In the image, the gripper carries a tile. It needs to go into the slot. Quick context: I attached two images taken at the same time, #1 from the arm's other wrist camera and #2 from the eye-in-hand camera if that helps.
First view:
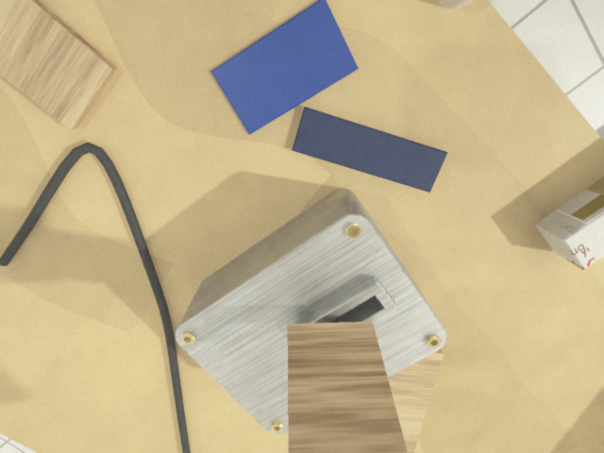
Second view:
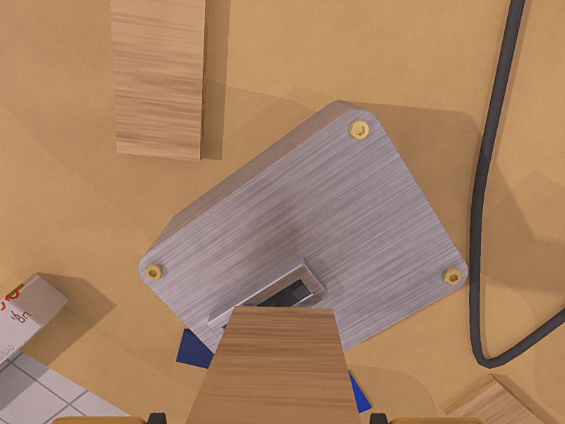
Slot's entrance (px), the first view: [343, 323]
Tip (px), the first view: [329, 328]
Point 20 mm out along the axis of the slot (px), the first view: [351, 365]
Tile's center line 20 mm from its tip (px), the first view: [337, 383]
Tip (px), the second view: [283, 316]
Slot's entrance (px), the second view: [266, 311]
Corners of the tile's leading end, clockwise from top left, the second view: [234, 305], [332, 307], [332, 326], [235, 324]
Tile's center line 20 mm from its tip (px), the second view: [280, 352]
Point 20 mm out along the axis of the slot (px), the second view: [263, 361]
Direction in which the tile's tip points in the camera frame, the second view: [0.04, -0.14, 0.99]
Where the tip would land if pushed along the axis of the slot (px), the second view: [283, 311]
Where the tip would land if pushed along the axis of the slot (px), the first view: [329, 323]
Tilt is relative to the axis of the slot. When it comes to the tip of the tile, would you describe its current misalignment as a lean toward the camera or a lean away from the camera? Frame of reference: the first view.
Toward
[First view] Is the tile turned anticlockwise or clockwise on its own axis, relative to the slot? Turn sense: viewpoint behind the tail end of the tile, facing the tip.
Clockwise
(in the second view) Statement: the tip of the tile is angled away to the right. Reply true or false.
true
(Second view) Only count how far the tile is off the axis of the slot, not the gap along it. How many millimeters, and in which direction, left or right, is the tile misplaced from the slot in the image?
5 mm, right
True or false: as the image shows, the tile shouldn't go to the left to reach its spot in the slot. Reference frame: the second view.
False
